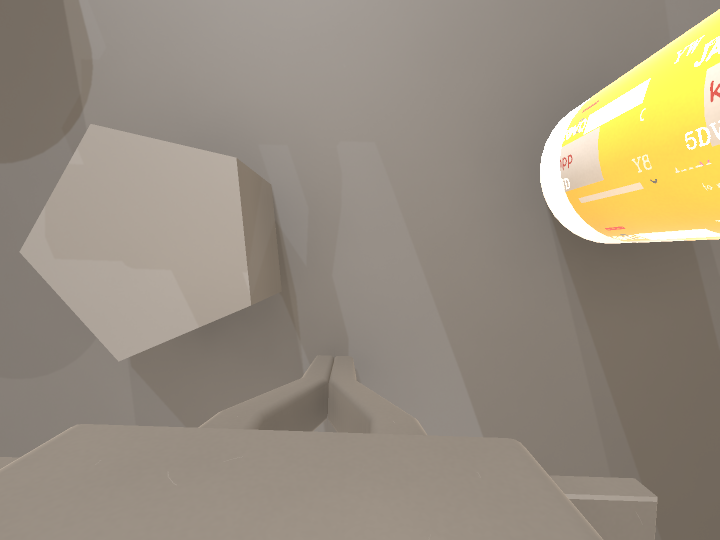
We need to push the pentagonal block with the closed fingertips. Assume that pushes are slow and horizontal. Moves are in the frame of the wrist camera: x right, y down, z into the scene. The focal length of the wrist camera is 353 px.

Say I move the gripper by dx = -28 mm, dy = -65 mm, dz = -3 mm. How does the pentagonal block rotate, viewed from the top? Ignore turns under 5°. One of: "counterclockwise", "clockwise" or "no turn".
counterclockwise
